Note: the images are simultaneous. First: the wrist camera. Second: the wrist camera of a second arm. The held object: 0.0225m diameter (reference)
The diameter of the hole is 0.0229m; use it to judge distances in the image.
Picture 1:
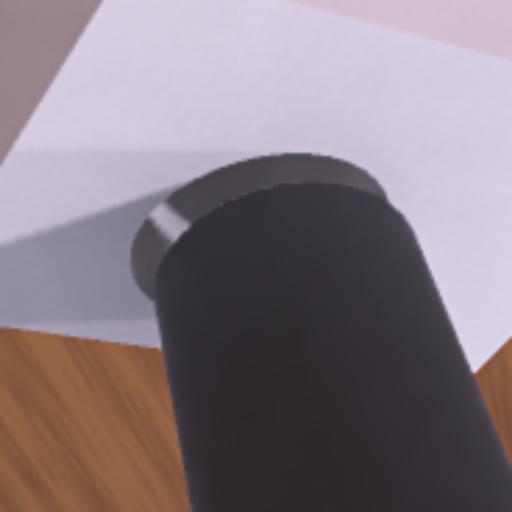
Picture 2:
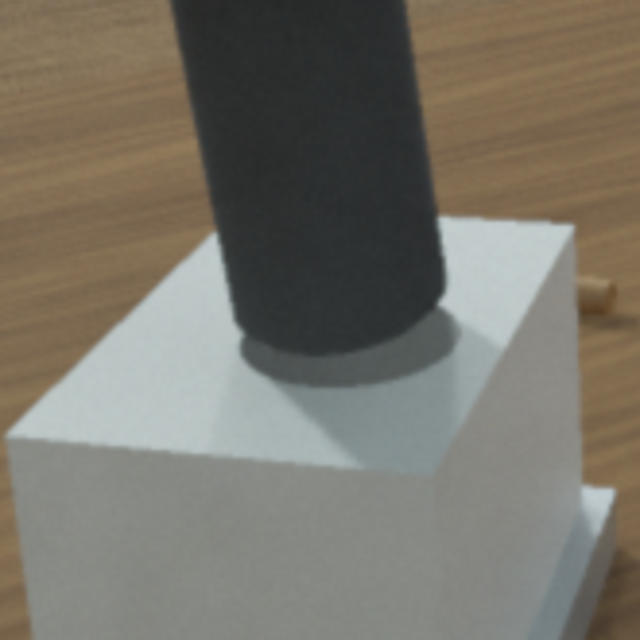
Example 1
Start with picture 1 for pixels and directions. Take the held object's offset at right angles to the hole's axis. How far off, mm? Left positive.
-1 mm
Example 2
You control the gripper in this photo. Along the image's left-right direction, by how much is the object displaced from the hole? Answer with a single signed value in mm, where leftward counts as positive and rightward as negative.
-1 mm
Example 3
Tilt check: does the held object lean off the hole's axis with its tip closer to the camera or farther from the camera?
Farther
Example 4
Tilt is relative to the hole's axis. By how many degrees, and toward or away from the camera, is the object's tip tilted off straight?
5.9 degrees, away from the camera.
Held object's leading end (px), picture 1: (282, 264)
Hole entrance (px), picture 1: (261, 241)
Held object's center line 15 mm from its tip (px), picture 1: (329, 425)
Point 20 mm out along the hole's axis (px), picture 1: (330, 469)
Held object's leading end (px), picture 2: (343, 308)
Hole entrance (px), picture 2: (350, 337)
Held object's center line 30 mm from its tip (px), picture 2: (295, 37)
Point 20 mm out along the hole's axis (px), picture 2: (337, 155)
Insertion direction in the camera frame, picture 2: [0.04, 0.95, 0.30]
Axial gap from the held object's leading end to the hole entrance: 3 mm
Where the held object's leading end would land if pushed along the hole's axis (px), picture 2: (344, 333)
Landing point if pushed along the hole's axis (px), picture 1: (273, 237)
